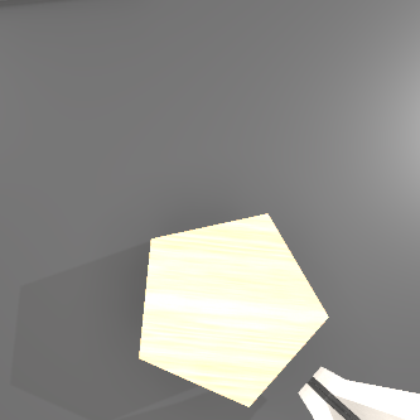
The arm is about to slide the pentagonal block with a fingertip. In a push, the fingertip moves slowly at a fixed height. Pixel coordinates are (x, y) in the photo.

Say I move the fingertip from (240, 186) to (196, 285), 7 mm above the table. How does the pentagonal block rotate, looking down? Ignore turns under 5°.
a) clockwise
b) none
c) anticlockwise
c
